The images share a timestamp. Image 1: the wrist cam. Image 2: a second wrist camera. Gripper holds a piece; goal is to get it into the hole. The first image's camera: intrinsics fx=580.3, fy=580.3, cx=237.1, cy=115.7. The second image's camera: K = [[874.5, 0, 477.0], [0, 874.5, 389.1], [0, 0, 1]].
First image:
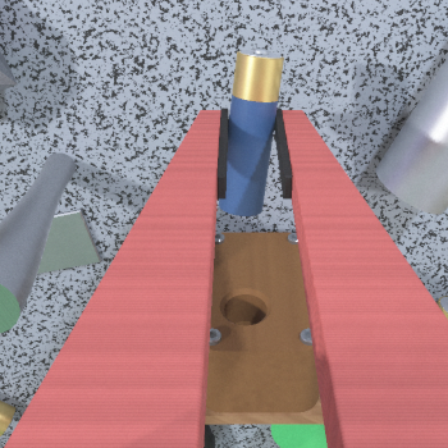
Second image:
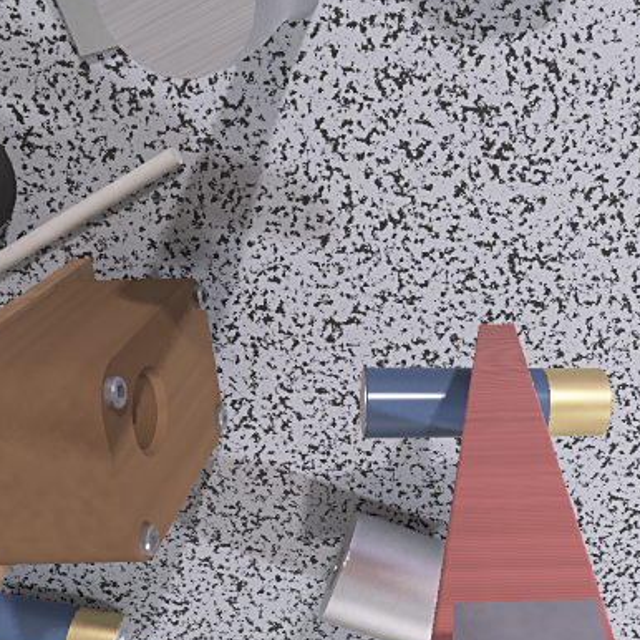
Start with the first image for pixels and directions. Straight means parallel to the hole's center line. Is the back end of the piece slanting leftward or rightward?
It slants rightward.
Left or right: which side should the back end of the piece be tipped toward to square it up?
Left
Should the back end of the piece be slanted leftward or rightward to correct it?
It should be slanted leftward.
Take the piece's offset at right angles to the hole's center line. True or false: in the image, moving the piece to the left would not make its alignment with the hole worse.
False
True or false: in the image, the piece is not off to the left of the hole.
False
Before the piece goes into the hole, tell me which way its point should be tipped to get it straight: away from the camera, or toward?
Away
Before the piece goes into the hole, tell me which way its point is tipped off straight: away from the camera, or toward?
Toward
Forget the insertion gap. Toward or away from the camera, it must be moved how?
Away from the camera
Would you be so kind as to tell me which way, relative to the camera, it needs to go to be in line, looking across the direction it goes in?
Away from the camera
